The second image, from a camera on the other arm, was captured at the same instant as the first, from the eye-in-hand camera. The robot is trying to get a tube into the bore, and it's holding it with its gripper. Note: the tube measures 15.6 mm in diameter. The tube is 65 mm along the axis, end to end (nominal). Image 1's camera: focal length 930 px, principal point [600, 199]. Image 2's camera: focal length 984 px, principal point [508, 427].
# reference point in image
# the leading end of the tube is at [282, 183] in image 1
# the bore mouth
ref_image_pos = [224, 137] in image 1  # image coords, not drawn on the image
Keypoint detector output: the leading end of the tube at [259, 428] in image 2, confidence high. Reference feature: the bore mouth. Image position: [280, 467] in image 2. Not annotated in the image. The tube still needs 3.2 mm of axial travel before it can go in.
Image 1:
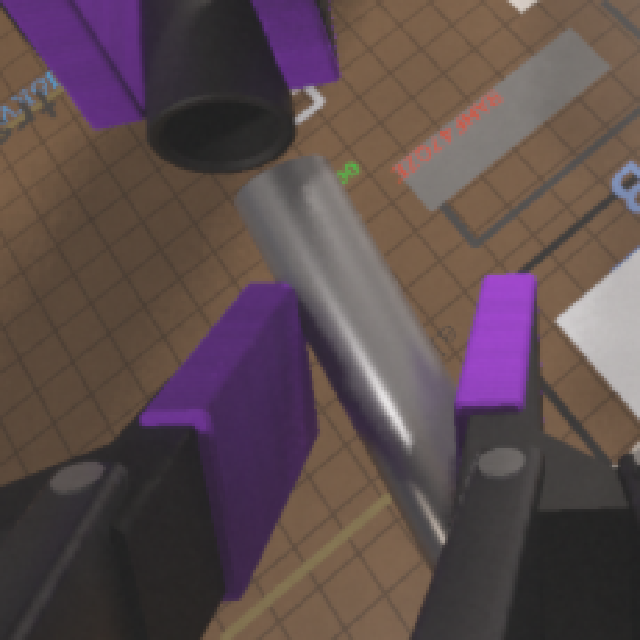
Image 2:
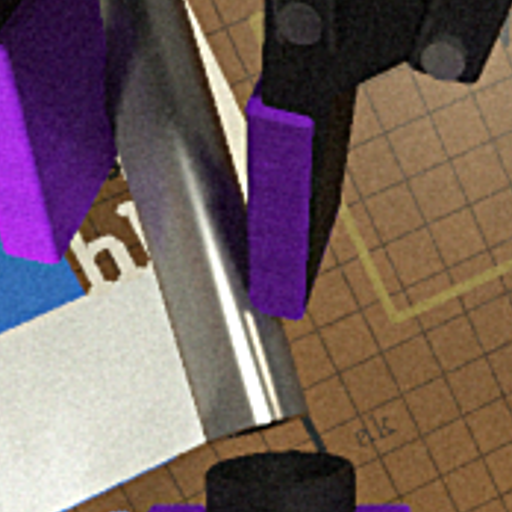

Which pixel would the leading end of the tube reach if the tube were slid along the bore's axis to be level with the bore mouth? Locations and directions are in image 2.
[260, 449]
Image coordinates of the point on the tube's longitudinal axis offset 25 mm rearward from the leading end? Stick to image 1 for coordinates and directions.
[358, 321]
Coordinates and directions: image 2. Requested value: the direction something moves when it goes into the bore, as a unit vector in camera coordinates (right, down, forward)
[0.00, 0.98, 0.21]
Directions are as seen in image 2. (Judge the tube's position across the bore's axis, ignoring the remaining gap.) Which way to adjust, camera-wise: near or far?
Near.
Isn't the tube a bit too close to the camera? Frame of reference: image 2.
No
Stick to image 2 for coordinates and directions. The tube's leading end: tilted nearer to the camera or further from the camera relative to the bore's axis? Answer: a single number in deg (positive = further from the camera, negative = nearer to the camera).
-16
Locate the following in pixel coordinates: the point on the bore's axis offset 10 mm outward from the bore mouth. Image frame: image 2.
[277, 395]
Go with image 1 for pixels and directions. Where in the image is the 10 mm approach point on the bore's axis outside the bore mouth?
[229, 196]
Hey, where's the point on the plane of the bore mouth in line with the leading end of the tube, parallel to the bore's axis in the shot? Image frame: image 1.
[280, 166]
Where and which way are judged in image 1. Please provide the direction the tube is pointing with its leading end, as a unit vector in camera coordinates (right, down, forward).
[-0.52, -0.83, 0.19]
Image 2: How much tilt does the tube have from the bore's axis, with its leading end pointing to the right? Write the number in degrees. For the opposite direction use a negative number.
14
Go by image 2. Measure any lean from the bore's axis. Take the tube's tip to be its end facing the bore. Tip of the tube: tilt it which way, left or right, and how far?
14° to the left
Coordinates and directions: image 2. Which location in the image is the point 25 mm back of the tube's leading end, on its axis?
[209, 266]
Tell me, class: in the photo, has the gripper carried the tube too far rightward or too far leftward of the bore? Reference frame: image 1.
It has carried it too far rightward.
